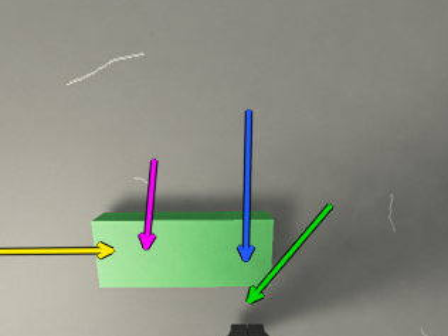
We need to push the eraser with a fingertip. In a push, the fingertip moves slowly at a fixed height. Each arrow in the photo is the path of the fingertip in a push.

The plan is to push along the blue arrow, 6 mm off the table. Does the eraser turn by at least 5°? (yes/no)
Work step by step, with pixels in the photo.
The push goes from [248, 111] to [245, 259].
In the photo, it goes mostly down.
The center of mass is at [185, 248].
The push's line passes right of the center of mass.
Pushing down, right of the center of mass, turns it clockwise.
Answer: yes
